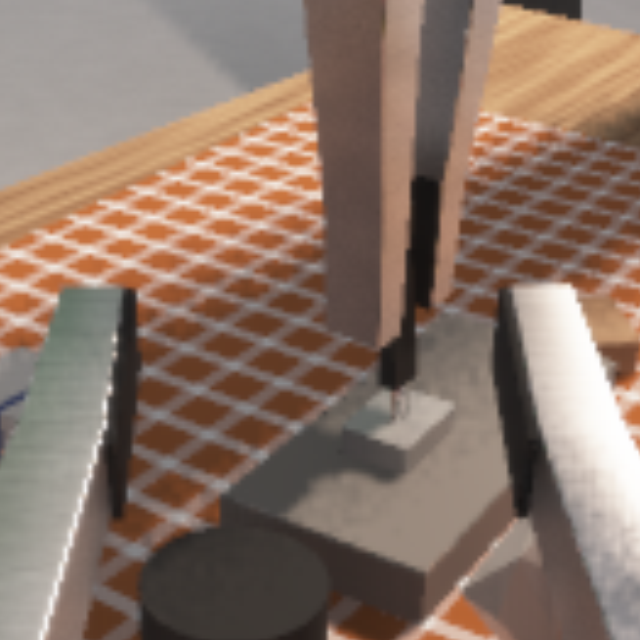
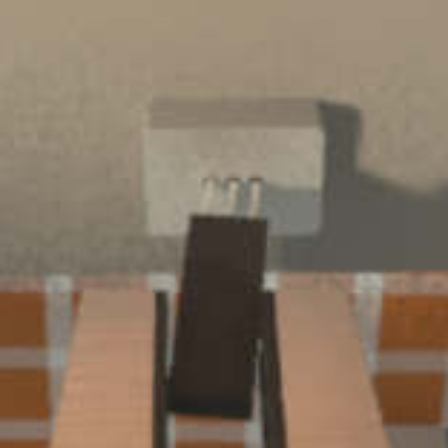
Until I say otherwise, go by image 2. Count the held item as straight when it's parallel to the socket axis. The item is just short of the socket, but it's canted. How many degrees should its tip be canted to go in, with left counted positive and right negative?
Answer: +6°
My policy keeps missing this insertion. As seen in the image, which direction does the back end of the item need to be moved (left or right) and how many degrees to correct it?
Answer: Right, 6 degrees
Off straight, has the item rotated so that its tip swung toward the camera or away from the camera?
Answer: Toward the camera
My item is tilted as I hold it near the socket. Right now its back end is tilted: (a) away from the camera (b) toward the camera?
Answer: a
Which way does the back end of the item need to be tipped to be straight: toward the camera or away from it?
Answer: The back end needs to be tipped toward the camera.
